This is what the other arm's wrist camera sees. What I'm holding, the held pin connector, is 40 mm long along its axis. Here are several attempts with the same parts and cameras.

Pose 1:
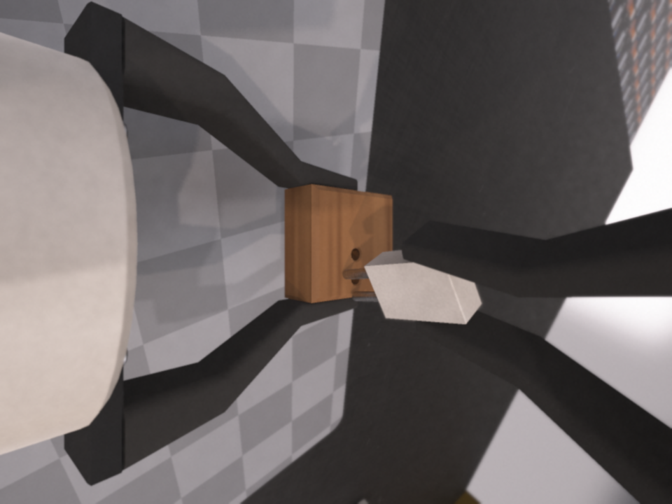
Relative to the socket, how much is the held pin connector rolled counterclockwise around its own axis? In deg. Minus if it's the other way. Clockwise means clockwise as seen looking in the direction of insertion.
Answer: 25
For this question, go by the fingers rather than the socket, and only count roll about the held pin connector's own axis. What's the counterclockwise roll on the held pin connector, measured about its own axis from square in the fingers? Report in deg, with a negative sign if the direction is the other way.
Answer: -8
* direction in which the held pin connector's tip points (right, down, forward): [-0.63, 0.10, 0.77]

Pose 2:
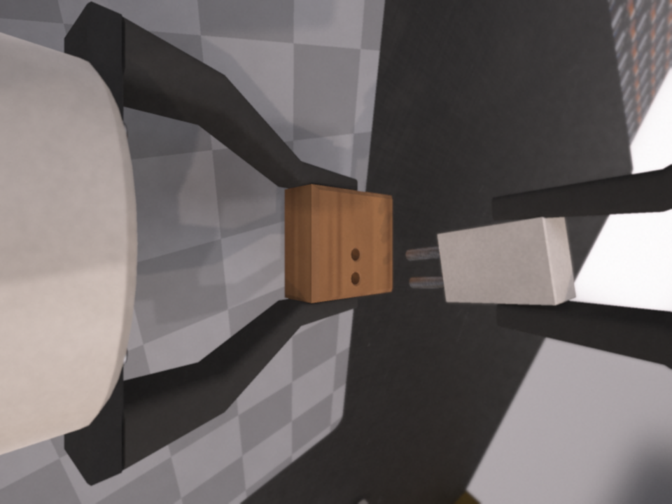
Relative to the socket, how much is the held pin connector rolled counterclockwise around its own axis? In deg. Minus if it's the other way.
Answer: 4
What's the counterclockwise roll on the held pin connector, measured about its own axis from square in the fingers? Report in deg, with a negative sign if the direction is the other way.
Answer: -1
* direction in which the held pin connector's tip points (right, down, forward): [-0.56, 0.11, 0.82]

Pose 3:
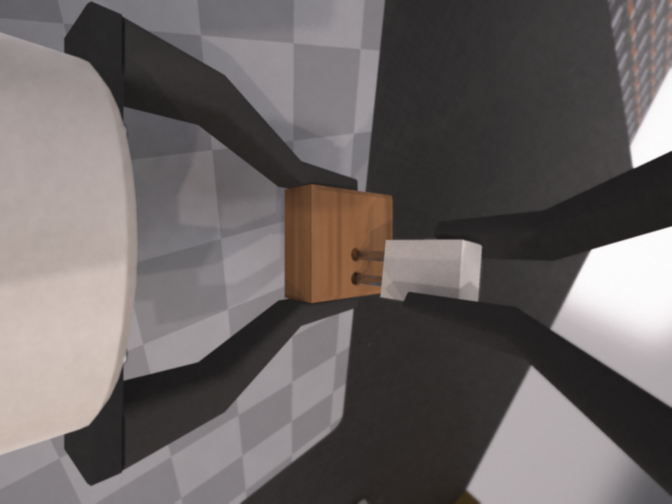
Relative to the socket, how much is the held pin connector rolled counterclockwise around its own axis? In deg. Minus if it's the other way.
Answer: -8
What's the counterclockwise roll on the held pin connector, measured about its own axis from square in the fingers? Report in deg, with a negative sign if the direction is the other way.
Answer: 28
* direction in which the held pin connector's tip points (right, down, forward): [-0.63, 0.00, 0.78]

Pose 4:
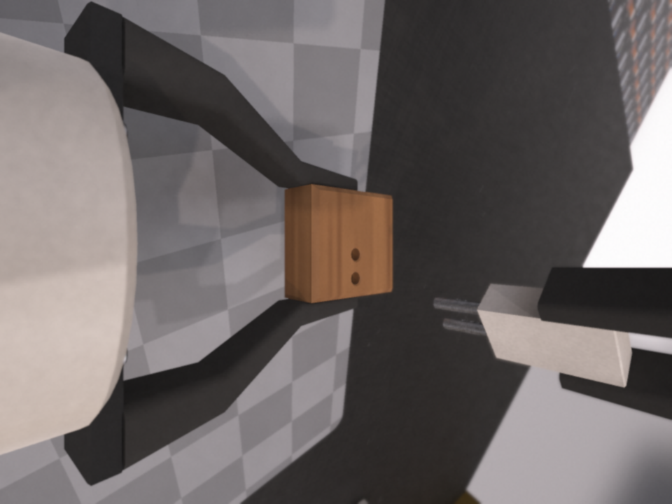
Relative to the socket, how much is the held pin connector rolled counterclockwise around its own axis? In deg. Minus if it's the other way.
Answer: 38
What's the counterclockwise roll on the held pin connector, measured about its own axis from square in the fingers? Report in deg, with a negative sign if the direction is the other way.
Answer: 0
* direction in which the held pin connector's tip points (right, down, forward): [-0.67, 0.00, 0.74]

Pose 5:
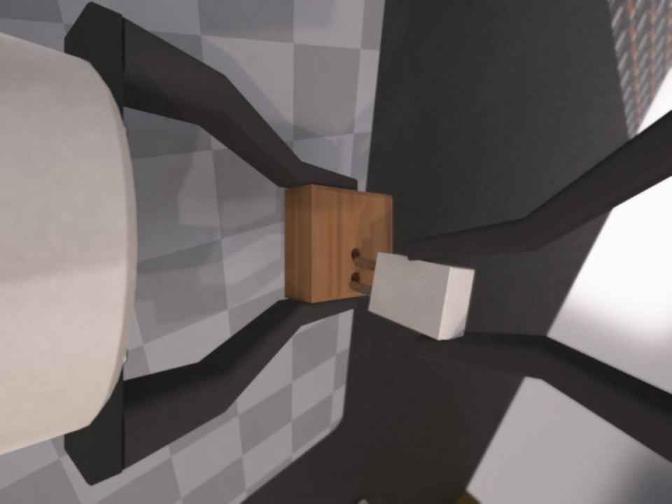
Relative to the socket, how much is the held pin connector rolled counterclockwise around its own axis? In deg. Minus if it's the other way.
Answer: -6
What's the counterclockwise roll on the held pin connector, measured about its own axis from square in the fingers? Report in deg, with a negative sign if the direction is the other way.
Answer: -8
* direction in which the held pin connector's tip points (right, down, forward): [-0.55, -0.11, 0.83]

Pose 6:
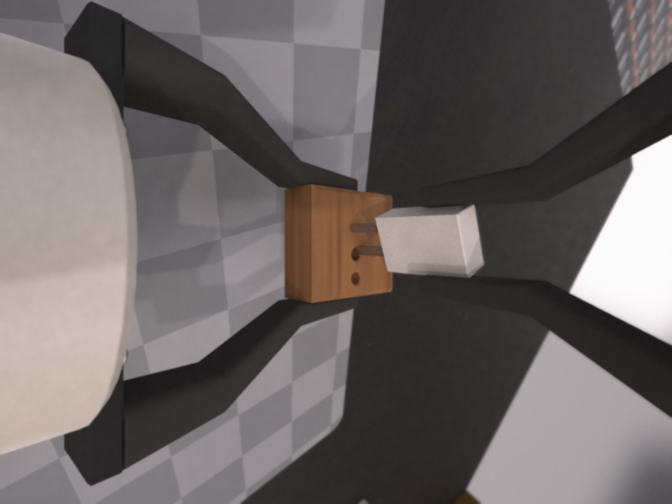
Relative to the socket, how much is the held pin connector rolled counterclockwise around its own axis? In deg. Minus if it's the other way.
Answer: 21
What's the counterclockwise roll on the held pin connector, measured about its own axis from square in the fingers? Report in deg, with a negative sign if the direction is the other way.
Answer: 21
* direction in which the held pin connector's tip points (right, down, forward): [-0.67, -0.02, 0.74]

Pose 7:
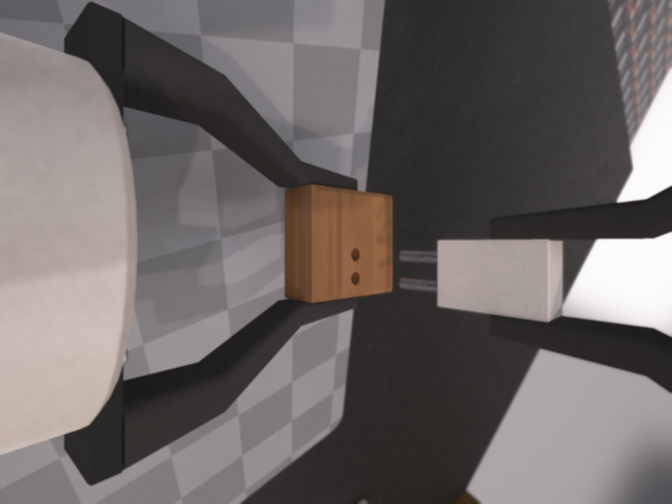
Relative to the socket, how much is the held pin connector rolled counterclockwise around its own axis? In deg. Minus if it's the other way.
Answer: 0
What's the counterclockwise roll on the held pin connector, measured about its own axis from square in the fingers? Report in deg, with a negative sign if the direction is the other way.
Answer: 0
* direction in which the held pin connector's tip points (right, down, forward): [-0.67, 0.00, 0.74]

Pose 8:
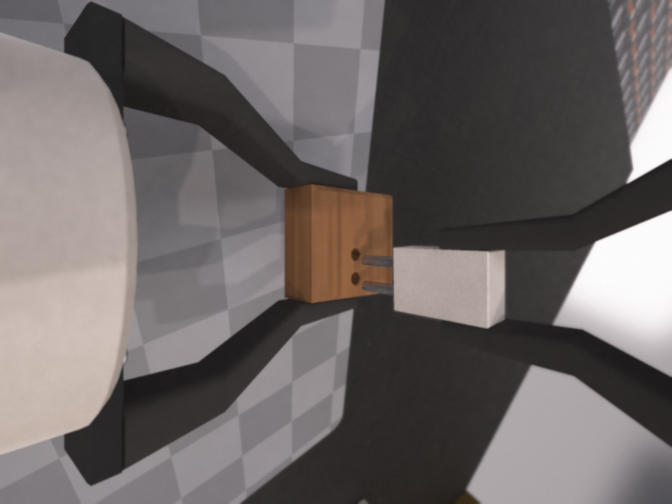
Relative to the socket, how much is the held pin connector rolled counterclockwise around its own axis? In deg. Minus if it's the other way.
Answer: 3
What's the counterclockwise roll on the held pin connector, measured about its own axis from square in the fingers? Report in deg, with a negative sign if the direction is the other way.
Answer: 0
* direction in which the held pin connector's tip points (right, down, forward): [-0.68, -0.02, 0.73]
